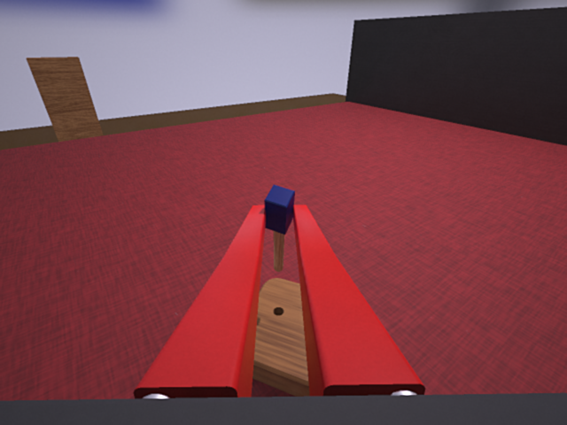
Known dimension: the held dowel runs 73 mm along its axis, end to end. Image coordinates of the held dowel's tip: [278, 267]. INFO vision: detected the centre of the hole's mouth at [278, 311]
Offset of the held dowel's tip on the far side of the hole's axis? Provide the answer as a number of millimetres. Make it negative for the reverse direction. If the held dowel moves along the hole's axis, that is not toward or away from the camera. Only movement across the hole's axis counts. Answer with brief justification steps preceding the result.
Tip at [278, 267], hole at [278, 311]
Gap along the axis ≈ 32.8 mm
Pushed straight in, it lands at [278, 301]
Its miss has a component of 9.6 px to the far side
Scale that way ≈ 1.1 px/mm
Offset = 9.6 / 1.1 = 8.7 mm
Final answer: 8.7
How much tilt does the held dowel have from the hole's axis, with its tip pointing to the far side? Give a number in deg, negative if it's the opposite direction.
21
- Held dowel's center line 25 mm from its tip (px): [278, 248]
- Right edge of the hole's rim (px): [283, 311]
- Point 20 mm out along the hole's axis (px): [278, 290]
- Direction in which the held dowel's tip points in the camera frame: [-0.02, 0.61, 0.79]
